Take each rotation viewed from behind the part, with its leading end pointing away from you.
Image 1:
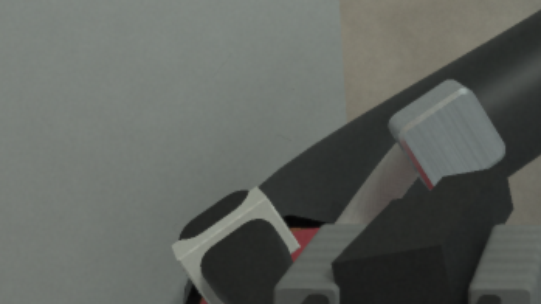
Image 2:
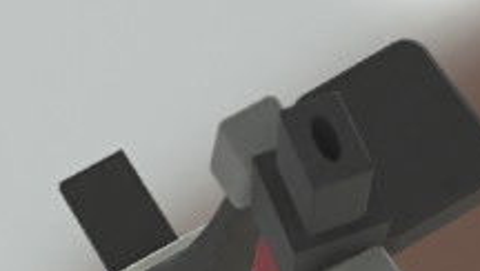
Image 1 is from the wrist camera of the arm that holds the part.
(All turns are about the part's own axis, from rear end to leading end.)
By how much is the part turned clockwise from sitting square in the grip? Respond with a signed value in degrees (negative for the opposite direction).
-11

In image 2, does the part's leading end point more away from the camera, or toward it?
toward
